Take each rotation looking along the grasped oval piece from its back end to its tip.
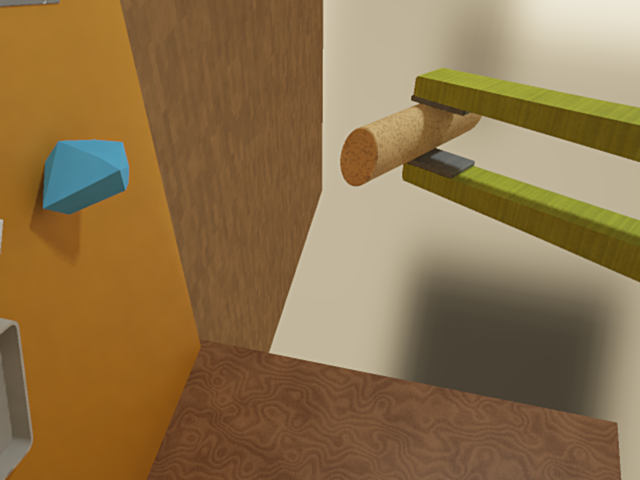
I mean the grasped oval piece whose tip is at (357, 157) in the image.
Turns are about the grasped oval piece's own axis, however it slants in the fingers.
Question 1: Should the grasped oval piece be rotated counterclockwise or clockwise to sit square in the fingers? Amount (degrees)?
clockwise, 14°

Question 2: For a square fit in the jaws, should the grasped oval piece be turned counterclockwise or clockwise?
clockwise

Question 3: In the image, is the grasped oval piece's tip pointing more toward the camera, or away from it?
toward
